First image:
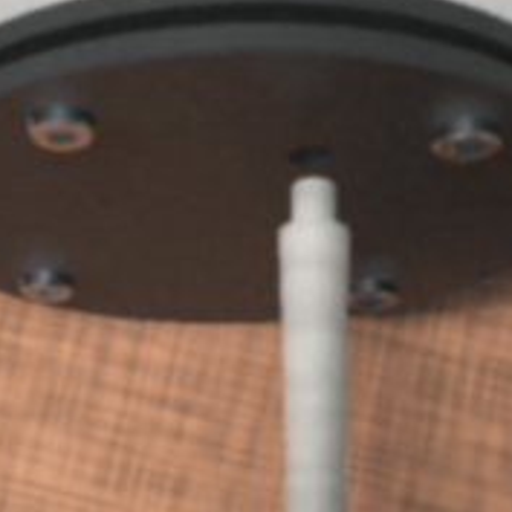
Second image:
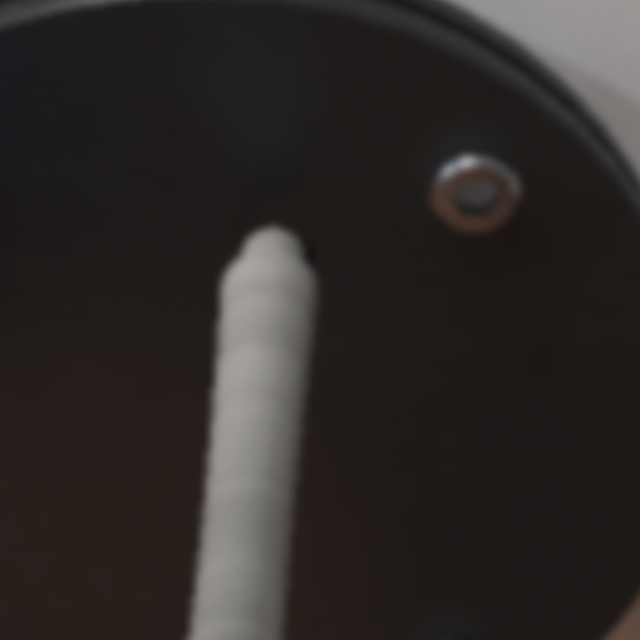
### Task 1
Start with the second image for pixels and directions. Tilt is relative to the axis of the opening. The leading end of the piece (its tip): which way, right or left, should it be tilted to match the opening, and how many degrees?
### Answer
Left, 3°
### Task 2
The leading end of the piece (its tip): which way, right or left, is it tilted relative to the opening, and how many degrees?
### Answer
Right, 3°
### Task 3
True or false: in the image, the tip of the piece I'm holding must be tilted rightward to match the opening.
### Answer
False
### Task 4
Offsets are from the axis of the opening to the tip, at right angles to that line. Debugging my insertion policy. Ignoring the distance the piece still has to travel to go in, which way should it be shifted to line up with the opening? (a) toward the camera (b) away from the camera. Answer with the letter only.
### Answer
b
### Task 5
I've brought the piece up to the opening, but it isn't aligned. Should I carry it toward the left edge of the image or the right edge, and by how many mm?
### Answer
The right edge, 0.7 mm
